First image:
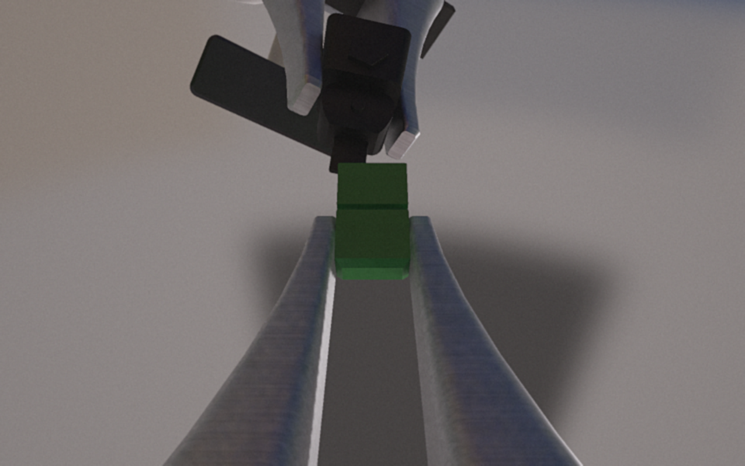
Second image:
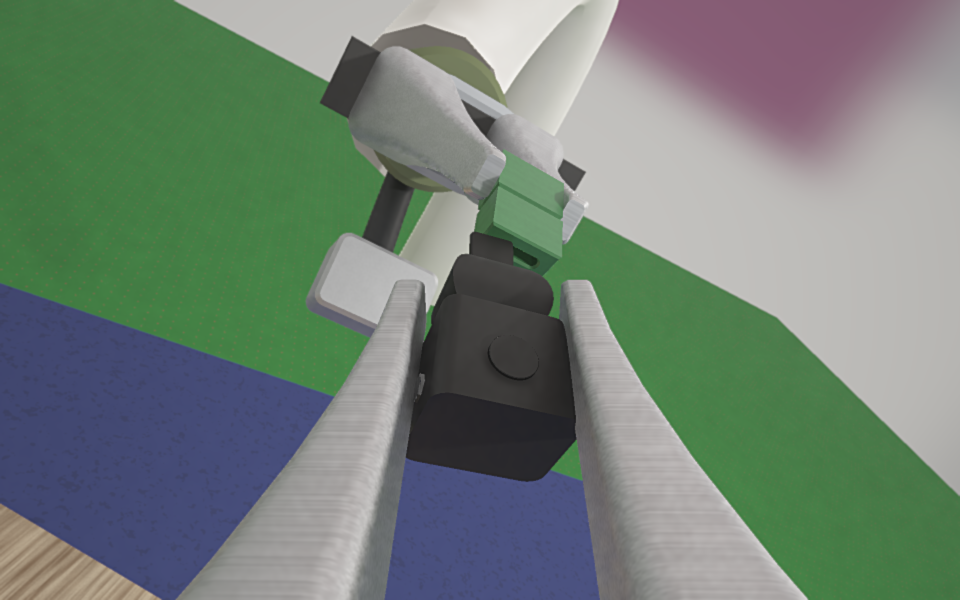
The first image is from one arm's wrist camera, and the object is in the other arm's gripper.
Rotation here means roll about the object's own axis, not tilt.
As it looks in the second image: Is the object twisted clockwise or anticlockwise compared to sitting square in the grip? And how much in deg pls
20° clockwise

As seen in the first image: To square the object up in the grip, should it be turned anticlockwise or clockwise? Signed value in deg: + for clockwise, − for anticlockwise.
20
